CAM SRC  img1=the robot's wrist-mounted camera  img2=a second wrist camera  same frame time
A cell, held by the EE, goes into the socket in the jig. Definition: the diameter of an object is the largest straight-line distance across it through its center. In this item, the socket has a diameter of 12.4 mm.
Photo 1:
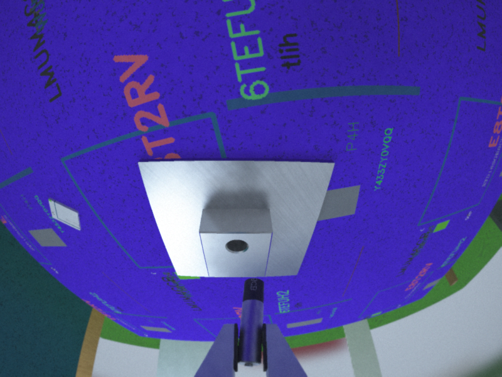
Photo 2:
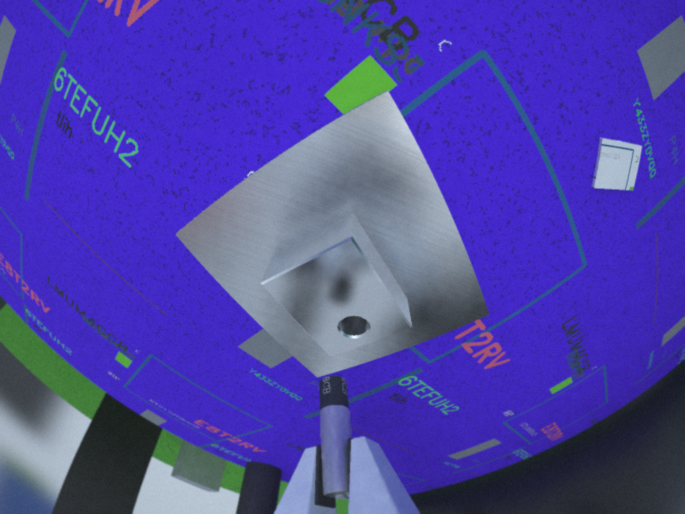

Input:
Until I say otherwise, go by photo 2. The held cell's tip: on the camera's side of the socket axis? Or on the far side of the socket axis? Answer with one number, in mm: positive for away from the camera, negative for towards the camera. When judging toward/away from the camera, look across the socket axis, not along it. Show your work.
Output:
Photo 2: tip at (332, 382), socket at (354, 327)
Photo 1: tip at (254, 282), socket at (237, 246)
Let g be the gap along the axis, d the offset away from photo 2's camera, and s the offset to the right in photo 2
s ≈ -7.2 mm
In photo 2 it looks 21.7 mm out along the axis: 0.73 g + 0.68 d + 0.03 s = 21.7
In photo 1 it looks 19.4 mm out along the axis: 0.8 g - 0.5 d - 0.32 s = 19.4
Solving: g = 24.8 mm, d = 5.6 mm
Answer: 5.6
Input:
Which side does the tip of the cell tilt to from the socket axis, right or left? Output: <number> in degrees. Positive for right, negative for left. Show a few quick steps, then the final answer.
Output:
Tip at (332, 382)
30 mm back along its center line: (337, 455)
If it were straight, that would be at (326, 455)
The difference has a component of 11.0 px right
At about 3.09 px/mm, that's 11.0 / 3.09 = 3.6 mm
Its tail end leans asin(3.6 / 30) = 7° that way, so its tip points left
Answer: -7
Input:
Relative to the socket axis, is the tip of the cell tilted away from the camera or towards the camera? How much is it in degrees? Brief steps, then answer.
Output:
Tip at (332, 382)
30 mm back along its center line: (337, 455)
If it were straight, that would be at (326, 455)
The difference has a component of 0.2 px towards the camera
At about 0.92 px/mm, that's 0.2 / 0.92 = 0.2 mm
Its tail end leans asin(0.2 / 30) = 0° that way
Answer: 0°
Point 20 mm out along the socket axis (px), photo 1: (237, 275)
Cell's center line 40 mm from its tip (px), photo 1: (249, 355)
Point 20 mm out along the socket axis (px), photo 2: (352, 365)
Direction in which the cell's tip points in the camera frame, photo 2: [-0.07, -0.54, 0.84]
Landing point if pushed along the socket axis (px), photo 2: (336, 335)
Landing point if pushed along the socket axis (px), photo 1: (252, 246)
